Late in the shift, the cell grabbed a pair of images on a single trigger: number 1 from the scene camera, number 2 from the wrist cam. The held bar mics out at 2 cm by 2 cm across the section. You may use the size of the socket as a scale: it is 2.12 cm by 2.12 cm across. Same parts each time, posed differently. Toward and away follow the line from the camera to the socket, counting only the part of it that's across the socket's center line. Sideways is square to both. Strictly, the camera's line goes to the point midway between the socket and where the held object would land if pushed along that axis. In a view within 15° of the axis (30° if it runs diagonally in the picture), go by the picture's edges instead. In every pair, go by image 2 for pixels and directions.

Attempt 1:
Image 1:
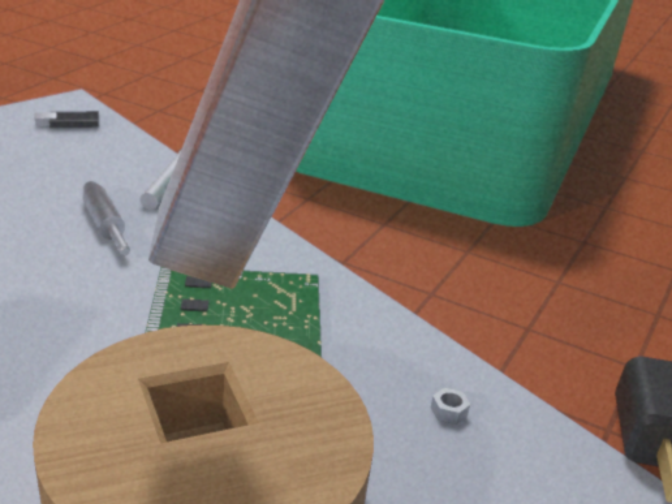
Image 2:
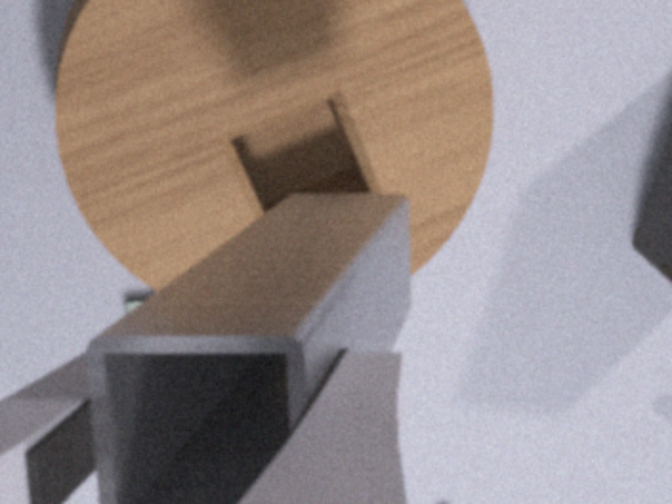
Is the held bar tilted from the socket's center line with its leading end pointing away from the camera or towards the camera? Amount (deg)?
away, 18°
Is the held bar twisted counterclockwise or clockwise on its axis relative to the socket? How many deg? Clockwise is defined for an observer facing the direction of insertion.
clockwise, 20°
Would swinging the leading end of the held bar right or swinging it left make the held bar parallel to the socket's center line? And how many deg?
left, 12°
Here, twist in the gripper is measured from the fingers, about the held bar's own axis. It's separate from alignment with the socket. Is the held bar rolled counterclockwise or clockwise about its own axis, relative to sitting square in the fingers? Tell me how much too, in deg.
0°
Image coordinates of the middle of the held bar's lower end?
(349, 253)
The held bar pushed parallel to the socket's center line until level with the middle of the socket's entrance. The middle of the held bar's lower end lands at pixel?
(304, 170)
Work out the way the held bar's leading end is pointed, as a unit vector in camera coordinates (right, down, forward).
[0.00, -0.23, 0.97]

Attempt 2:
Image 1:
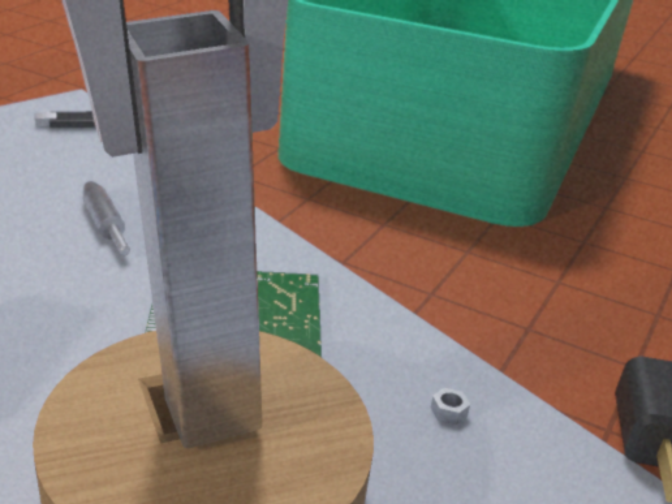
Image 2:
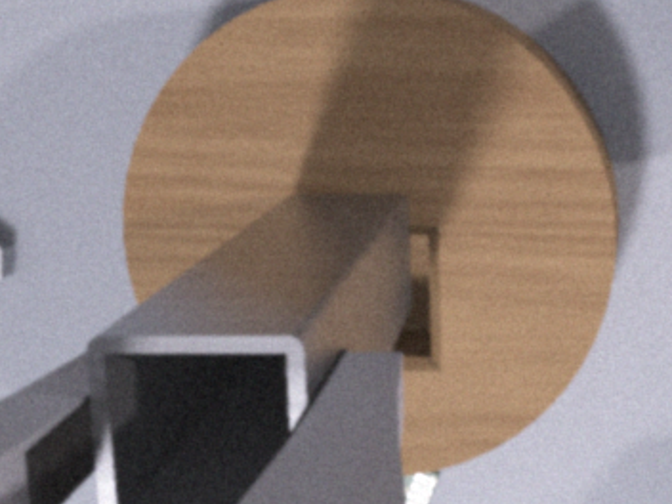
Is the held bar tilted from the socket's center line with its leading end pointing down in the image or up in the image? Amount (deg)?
down, 1°
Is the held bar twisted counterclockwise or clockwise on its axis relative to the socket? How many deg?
0°
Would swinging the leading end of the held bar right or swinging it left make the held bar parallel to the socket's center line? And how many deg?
right, 5°
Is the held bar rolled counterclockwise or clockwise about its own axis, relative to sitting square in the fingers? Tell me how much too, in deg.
0°
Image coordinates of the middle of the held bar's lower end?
(349, 253)
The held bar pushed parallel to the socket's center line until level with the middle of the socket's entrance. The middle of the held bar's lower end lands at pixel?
(353, 250)
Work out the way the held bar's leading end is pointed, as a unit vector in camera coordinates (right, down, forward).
[0.00, -0.23, 0.97]

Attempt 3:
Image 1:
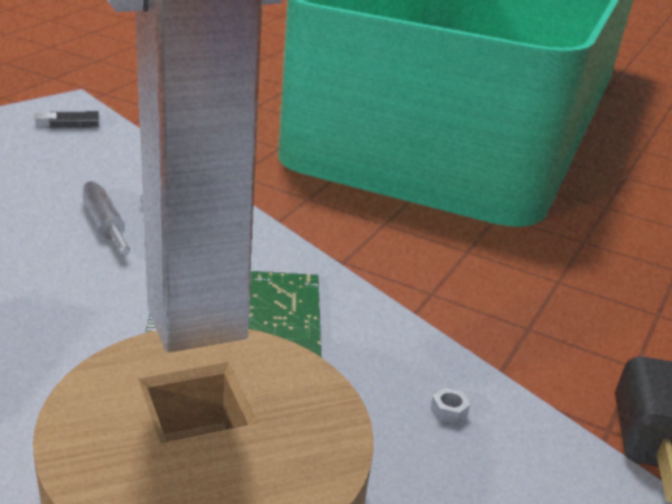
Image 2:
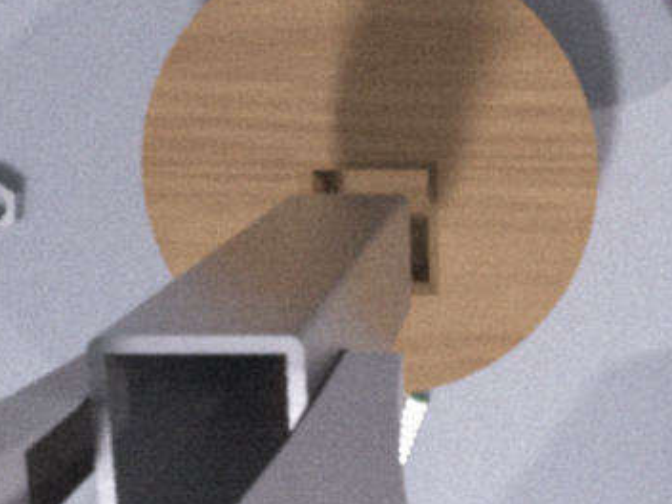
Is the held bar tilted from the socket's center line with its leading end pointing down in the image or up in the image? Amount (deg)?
0°
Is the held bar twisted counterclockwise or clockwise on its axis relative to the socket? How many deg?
0°
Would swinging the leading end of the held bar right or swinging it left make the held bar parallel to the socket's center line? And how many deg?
0°
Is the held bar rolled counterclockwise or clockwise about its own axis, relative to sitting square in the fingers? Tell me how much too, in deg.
0°
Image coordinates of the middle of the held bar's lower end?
(349, 253)
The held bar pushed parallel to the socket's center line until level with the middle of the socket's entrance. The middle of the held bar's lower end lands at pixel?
(369, 228)
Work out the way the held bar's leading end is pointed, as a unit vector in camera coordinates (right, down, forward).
[0.00, -0.23, 0.97]

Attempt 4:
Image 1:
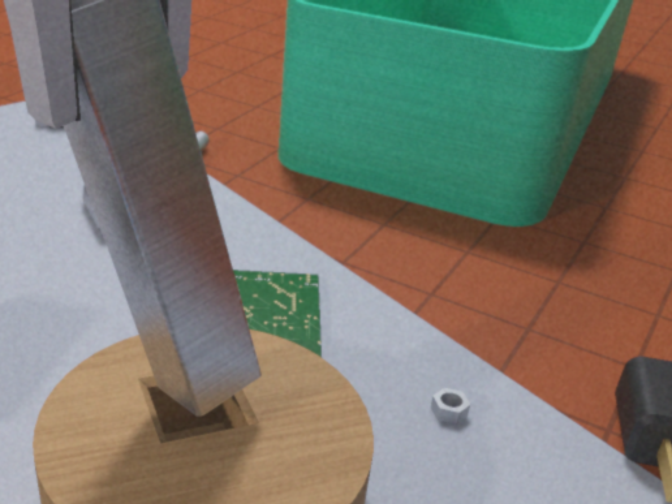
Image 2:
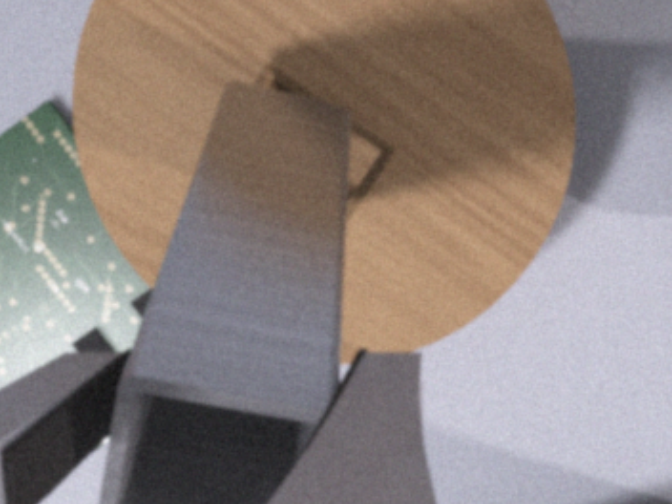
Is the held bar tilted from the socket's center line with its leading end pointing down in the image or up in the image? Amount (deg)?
up, 13°
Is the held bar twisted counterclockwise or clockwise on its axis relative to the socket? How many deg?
counterclockwise, 19°
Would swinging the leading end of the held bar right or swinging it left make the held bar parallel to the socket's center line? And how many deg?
right, 7°
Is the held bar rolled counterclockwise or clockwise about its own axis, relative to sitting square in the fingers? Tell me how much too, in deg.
clockwise, 16°
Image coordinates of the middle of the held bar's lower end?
(277, 152)
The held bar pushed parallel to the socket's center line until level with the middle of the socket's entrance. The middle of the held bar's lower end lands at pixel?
(288, 147)
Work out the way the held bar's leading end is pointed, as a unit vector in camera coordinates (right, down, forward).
[-0.12, -0.44, 0.89]
